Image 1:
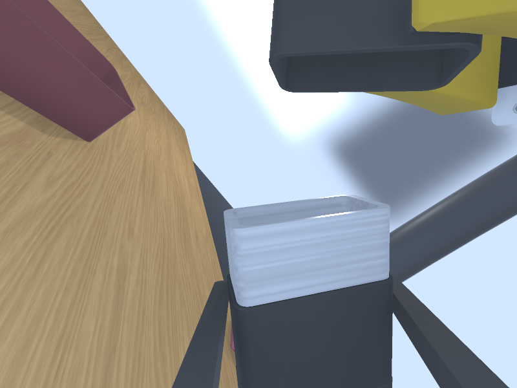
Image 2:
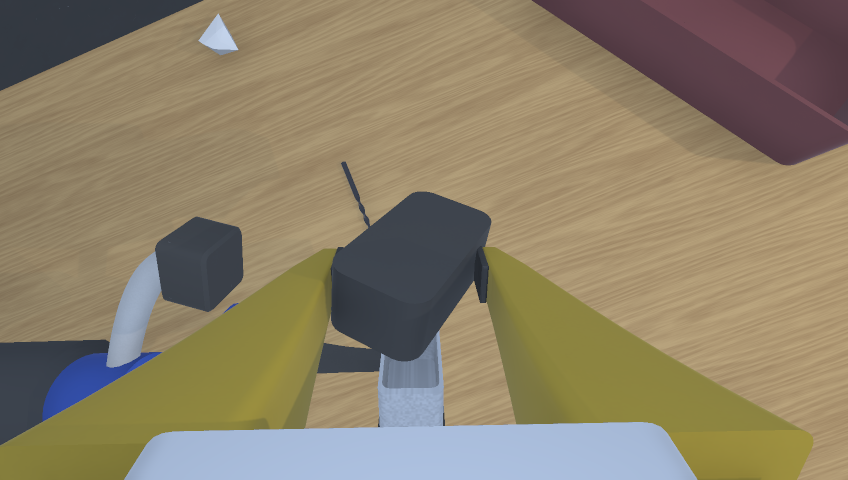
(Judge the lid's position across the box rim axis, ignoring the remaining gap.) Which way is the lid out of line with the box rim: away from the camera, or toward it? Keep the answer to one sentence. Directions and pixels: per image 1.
It is out of line away from the camera.
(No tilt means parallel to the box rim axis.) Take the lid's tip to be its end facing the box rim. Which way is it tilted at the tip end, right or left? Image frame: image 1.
left
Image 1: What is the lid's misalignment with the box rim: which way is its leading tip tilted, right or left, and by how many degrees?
Left, 6 degrees
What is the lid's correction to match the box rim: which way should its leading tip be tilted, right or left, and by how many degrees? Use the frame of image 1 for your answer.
Right, 6 degrees
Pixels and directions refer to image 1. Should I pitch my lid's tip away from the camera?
Yes.
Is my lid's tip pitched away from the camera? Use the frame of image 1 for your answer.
No.
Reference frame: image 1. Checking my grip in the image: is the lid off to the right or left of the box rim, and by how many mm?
Right, 19.0 mm
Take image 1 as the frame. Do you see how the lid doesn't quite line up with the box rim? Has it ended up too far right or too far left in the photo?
It's ended up too far right.
